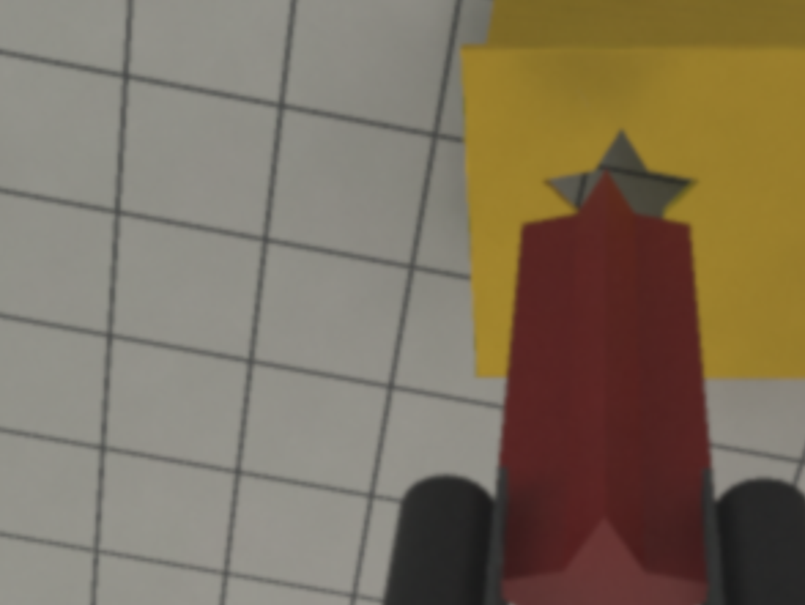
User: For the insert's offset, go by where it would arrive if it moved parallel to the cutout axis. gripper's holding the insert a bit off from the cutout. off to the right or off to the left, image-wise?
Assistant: to the left

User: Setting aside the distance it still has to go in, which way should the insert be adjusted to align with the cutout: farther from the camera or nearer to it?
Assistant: Farther
